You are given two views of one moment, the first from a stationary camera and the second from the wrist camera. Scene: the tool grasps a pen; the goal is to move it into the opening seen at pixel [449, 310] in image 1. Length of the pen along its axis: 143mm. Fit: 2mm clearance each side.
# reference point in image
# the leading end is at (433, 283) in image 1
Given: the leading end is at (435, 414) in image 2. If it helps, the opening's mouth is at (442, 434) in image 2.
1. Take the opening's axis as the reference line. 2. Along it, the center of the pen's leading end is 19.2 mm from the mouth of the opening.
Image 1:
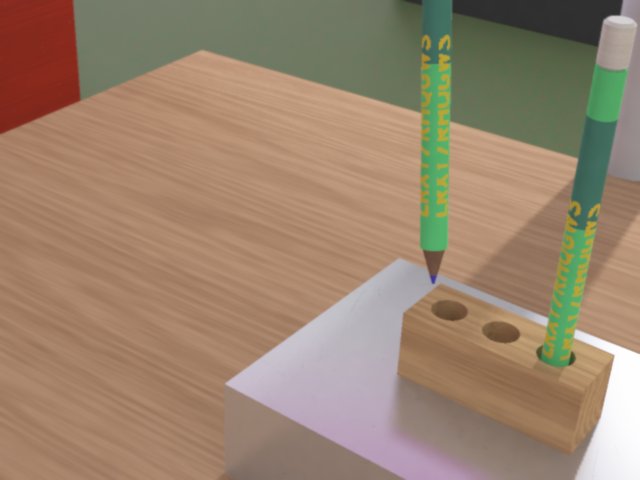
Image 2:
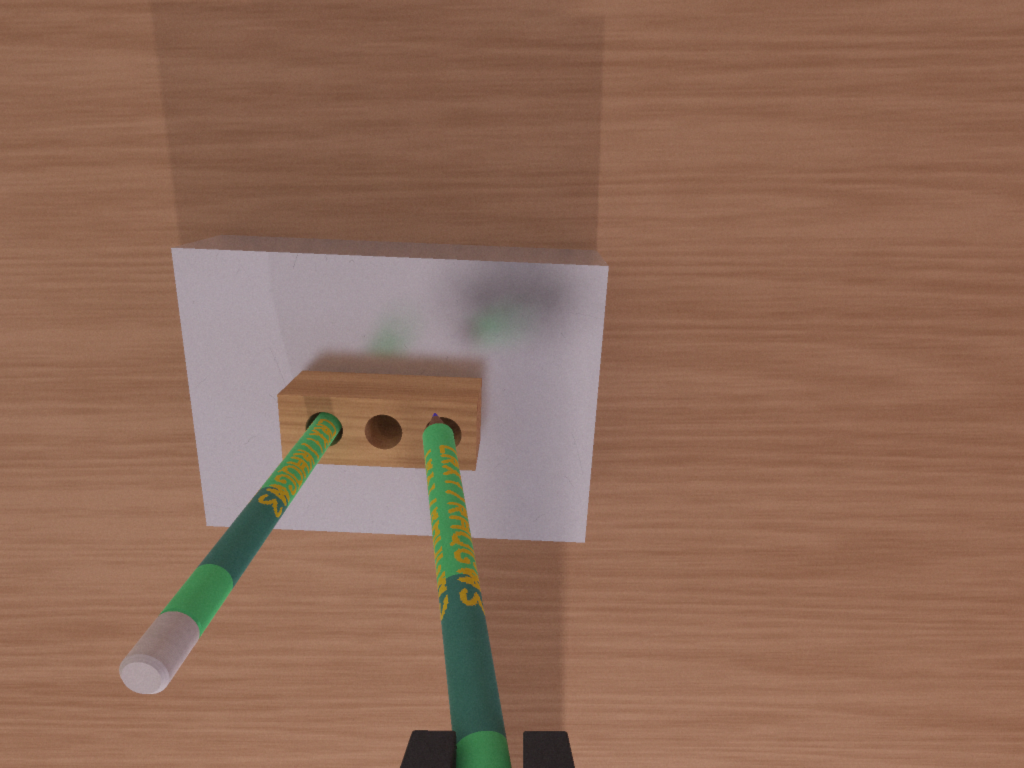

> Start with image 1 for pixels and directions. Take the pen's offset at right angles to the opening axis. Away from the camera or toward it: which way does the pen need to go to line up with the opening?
away
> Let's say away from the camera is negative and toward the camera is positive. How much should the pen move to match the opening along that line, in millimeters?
-13.9 mm
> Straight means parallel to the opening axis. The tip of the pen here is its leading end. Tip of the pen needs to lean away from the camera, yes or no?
Yes
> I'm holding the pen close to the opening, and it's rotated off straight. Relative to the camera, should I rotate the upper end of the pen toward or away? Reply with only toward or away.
toward
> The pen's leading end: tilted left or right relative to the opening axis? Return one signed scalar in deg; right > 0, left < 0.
+6
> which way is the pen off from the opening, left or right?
left
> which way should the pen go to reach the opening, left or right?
right
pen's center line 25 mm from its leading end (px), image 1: (434, 213)
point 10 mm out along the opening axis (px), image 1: (452, 287)
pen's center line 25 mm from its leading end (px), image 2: (441, 459)
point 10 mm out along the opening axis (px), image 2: (439, 446)
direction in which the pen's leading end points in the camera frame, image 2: [-0.17, -0.48, 0.86]
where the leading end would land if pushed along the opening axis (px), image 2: (442, 393)
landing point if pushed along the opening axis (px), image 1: (427, 329)
